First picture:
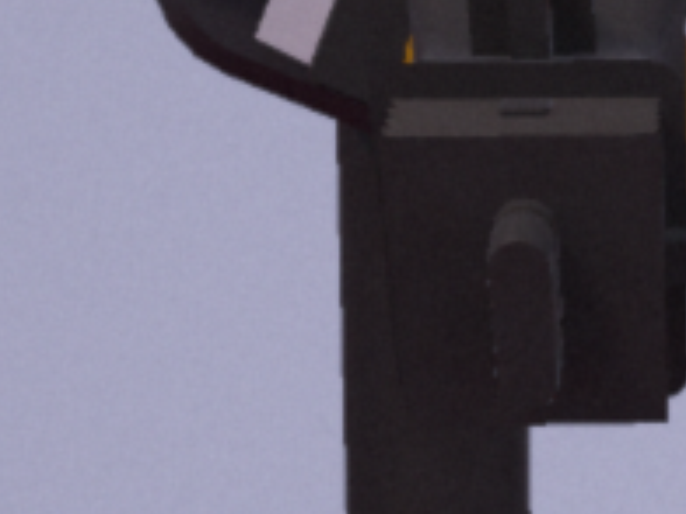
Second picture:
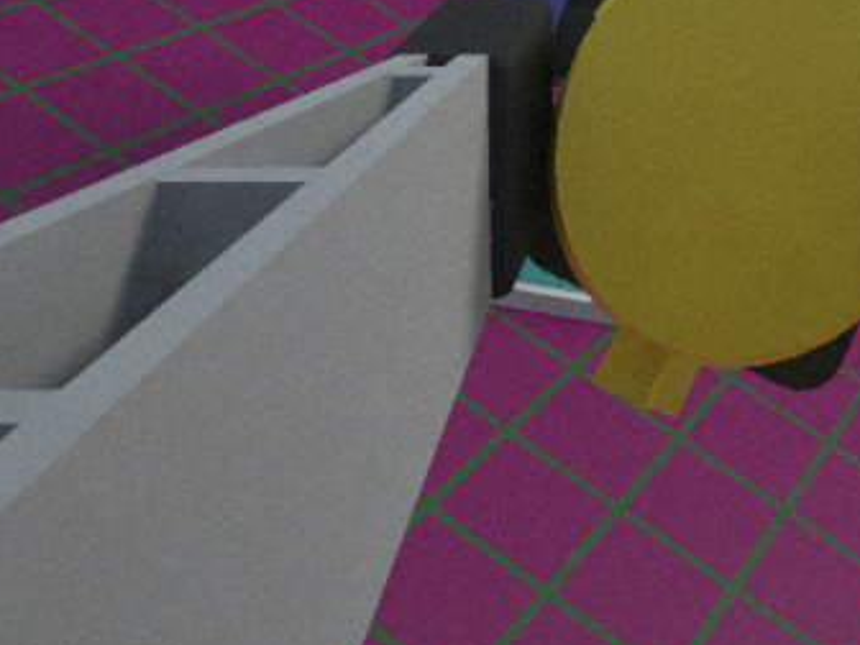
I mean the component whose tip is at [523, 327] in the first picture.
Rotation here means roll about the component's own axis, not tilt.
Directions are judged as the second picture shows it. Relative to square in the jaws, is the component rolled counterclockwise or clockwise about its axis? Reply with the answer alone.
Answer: clockwise
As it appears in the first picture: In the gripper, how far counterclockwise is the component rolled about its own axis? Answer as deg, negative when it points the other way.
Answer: +25.3
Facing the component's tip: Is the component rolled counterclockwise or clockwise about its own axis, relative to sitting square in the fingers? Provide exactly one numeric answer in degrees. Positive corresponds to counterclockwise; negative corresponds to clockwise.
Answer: +25.3
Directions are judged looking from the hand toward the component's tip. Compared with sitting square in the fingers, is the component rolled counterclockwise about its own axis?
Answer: no
